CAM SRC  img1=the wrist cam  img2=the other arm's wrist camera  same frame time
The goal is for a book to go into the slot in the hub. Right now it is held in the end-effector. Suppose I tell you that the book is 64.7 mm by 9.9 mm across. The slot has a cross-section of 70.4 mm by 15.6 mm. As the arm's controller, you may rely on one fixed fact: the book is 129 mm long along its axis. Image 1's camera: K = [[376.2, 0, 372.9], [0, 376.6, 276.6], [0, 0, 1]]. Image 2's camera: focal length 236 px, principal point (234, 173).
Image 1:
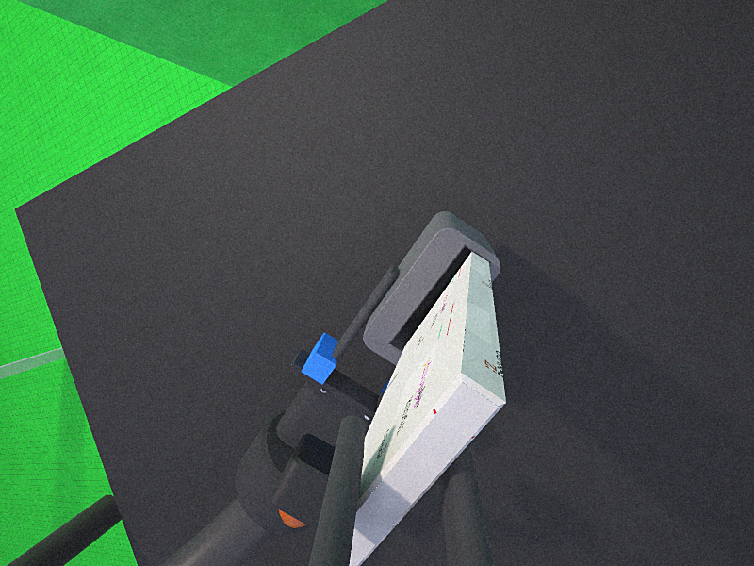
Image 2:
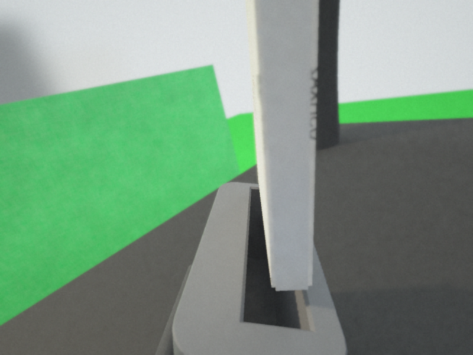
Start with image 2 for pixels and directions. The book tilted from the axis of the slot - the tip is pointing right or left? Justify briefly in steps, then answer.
Tip at (276, 218)
50 mm back along its center line: (269, 75)
If it were straight, that would be at (297, 74)
The difference has a component of 27.5 px left
At about 3.42 px/mm, that's 27.5 / 3.42 = 8.0 mm
Its back end leans asin(8.0 / 50) = 9° that way, so its tip points right
=> Right

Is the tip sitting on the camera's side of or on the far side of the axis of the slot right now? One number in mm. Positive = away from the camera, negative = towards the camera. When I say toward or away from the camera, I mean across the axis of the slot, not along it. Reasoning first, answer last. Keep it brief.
Image 2: tip at (276, 218), slot at (270, 231)
Image 1: tip at (444, 306), slot at (437, 306)
Let g be the gap along the axis, d the offset away from image 2's camera, and s the offset to the right in image 2
s ≈ 1.6 mm
In image 2 it looks 5.0 mm out along the axis: 0.81 g + 0.58 d - 0.01 s = 5.0
In image 1 it looks 0.0 mm out along the axis: 0.41 g - 0.62 d + 0.67 s = 0.0
Solving: g = 3.4 mm, d = 4.0 mm
=> +4.0

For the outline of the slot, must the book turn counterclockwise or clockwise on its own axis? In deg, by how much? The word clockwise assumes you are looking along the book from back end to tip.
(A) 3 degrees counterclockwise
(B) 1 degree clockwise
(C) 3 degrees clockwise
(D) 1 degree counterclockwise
C

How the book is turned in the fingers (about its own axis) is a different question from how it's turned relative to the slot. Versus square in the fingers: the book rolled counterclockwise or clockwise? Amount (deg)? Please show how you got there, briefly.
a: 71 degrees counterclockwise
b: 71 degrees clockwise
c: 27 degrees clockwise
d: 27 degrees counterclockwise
Across its tip, its midline runs from (265, 219) to (286, 217)
Square in the fingers, that would run from (267, 221) to (285, 215)
So it's rolled about 27° clockwise
=> c

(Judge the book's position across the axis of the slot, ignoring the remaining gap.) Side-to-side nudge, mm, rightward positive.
-1.6 mm

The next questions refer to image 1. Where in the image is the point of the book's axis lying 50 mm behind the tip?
(434, 344)

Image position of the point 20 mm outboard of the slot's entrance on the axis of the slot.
(438, 323)

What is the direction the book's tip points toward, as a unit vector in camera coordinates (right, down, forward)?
[0.26, -0.24, 0.93]

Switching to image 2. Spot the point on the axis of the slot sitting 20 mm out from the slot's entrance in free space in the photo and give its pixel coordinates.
(276, 182)

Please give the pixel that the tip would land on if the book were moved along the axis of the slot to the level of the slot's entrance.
(275, 225)

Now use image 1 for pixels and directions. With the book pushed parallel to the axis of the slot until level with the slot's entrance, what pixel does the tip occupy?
(444, 303)
